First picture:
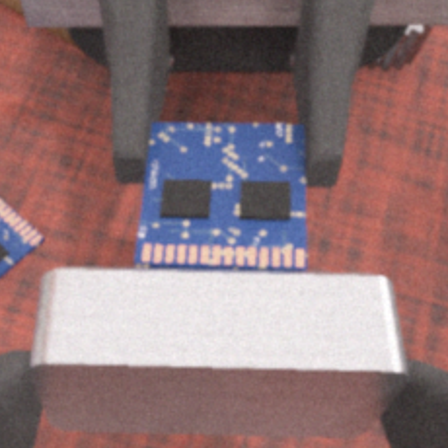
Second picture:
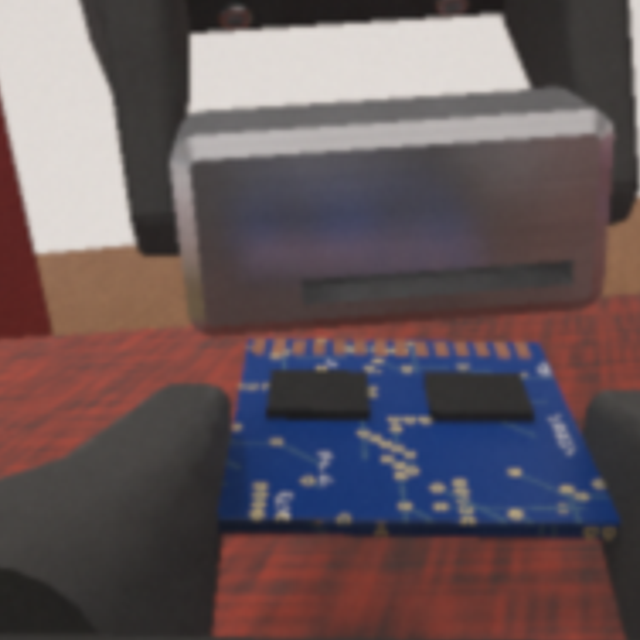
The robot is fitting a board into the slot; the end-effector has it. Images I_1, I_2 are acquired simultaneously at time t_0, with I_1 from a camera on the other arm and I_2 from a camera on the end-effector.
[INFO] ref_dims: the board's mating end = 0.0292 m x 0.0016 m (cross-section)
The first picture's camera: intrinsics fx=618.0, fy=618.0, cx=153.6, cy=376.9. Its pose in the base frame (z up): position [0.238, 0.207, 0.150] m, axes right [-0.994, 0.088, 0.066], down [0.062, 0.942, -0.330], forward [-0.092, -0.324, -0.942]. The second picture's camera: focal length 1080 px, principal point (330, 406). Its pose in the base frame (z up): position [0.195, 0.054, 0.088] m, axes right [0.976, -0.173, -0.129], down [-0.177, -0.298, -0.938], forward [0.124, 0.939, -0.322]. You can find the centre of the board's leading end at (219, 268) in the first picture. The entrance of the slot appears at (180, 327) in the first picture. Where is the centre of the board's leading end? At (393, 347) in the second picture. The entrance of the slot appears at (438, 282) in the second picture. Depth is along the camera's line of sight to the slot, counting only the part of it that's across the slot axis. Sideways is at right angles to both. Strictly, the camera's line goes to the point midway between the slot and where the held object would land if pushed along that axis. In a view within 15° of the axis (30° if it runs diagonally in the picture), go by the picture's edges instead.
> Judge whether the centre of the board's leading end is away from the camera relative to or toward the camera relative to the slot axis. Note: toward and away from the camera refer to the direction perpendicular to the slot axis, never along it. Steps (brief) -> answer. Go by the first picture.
The first picture: leading end at (219, 268), slot at (180, 327)
The second picture: leading end at (393, 347), slot at (438, 282)
Let g be the gap along the axis, d the offset away from the first picture's camera, and s the offset to the right in the first picture
s ≈ 6.5 mm
In the first picture it looks 10.0 mm out along the axis: 0.85 g - 0.52 d + 0.02 s = 10.0
In the second picture it looks 3.9 mm out along the axis: 0.36 g + 0.83 d - 0.43 s = 3.9
Solving: g = 13.1 mm, d = 2.4 mm
Answer: away
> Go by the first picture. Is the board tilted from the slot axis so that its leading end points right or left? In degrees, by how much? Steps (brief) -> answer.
Leading end at (219, 268)
30 mm back along its center line: (226, 141)
If it were straight, that would be at (216, 141)
The difference has a component of 10.4 px right
At about 5.24 px/mm, that's 10.4 / 5.24 = 2.0 mm
Its back end leans asin(2.0 / 30) = 4° that way, so its leading end points left
Answer: left, 4 degrees
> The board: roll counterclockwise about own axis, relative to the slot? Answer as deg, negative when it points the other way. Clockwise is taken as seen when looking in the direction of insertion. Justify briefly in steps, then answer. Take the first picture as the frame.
Across its leading end, its midline runs from (134, 265) to (306, 271)
Matched to the slot, that would run from (134, 262) to (305, 275)
So it's rolled about 4° clockwise
Answer: -4
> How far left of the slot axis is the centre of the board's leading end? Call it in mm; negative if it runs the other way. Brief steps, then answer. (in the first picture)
Leading end at (219, 268), slot at (180, 327)
Gap along the axis ≈ 13.0 mm
Pushed straight in, it lands at (220, 334)
Its miss has a component of 40.8 px right
Scale that way ≈ 6.29 px/mm
Offset = 40.8 / 6.29 = 6.5 mm
Answer: -6.5
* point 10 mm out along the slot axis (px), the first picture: (180, 275)
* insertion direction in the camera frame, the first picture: [-0.03, 0.89, -0.45]
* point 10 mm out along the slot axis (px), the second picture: (453, 314)
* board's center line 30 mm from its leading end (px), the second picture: (414, 500)
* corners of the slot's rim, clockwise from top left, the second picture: (300, 279), (574, 260), (573, 284), (302, 304)
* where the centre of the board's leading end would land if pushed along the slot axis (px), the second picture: (379, 302)
